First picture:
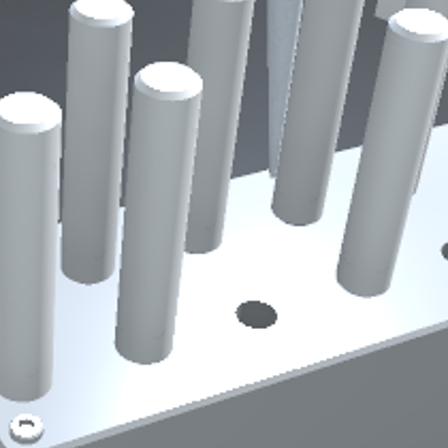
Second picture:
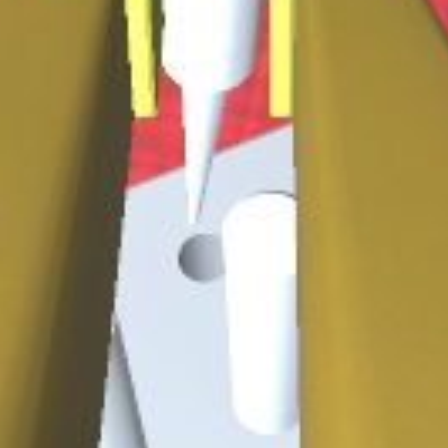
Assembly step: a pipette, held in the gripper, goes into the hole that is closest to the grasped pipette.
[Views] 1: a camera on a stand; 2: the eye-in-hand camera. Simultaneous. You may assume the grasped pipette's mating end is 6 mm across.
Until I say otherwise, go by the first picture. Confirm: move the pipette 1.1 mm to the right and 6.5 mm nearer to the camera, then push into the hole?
Not yet. Swing the pipette's tail end 4° to the right and 4° further from the camera, pivoting on its bottom. Then make that move, and slide it straight in.
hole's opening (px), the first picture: (256, 314)
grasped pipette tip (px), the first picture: (272, 176)
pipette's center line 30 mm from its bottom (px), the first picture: (283, 31)
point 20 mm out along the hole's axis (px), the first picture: (270, 230)
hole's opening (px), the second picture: (204, 257)
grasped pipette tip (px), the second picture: (193, 220)
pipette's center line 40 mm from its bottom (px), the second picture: (208, 50)
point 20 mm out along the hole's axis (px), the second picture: (199, 198)
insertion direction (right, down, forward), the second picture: [0.00, 0.58, 0.81]
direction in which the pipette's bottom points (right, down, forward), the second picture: [-0.08, 0.62, 0.78]
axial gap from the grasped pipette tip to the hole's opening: 27.1 mm
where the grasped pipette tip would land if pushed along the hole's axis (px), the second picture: (201, 299)
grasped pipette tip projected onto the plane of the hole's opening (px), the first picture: (254, 291)
